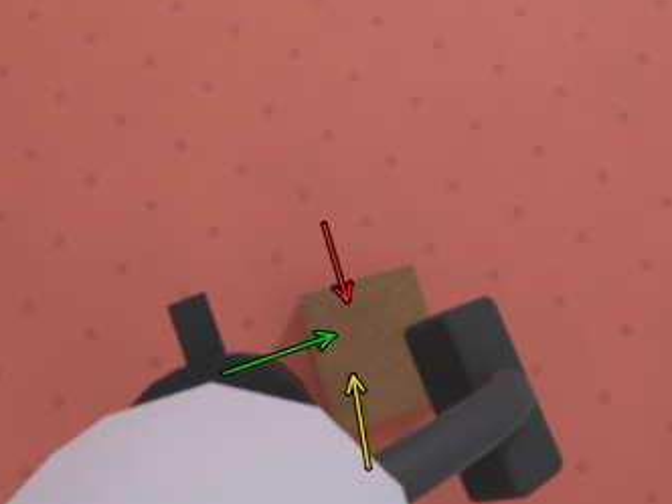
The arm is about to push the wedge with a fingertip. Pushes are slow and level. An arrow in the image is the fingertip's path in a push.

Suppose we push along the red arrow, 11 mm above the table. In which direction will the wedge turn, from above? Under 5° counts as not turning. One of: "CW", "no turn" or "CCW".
no turn
